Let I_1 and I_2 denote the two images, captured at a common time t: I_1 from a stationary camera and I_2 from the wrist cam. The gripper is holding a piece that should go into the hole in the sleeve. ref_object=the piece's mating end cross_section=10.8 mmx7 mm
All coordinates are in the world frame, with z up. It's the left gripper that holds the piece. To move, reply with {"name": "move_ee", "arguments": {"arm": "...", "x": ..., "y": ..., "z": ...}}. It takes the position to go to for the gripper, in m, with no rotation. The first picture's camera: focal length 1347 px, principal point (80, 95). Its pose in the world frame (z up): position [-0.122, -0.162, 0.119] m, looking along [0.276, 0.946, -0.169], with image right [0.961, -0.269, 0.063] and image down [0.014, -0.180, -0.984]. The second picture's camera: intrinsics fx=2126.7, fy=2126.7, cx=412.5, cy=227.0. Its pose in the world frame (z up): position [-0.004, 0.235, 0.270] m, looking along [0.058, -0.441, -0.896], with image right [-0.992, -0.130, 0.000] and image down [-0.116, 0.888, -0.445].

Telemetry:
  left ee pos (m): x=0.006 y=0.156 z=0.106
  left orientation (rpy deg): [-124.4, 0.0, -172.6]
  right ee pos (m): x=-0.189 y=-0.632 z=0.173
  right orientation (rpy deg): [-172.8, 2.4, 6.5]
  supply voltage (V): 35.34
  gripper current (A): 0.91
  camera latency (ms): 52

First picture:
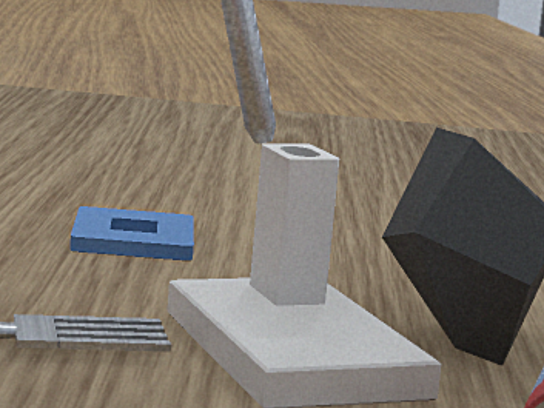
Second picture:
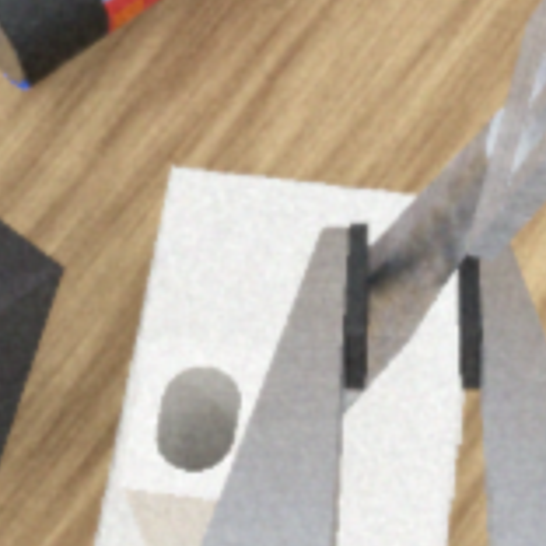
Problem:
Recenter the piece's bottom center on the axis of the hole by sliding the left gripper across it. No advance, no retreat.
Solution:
{"name": "move_ee", "arguments": {"arm": "left", "x": 0.018, "y": 0.158, "z": 0.106}}
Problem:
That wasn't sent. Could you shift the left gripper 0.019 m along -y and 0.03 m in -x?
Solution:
{"name": "move_ee", "arguments": {"arm": "left", "x": -0.024, "y": 0.137, "z": 0.106}}
